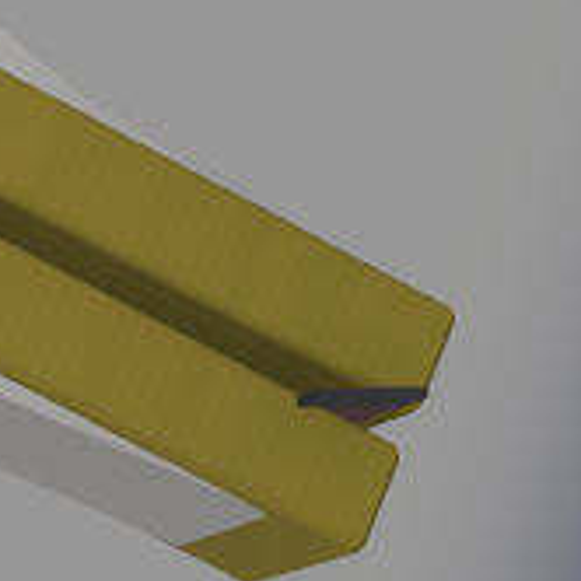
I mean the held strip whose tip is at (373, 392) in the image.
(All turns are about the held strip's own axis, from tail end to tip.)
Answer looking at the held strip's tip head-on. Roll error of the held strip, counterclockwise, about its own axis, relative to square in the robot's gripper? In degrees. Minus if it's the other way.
28.3
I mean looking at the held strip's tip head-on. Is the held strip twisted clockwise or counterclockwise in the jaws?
Counterclockwise
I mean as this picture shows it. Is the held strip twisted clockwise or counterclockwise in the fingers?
Counterclockwise
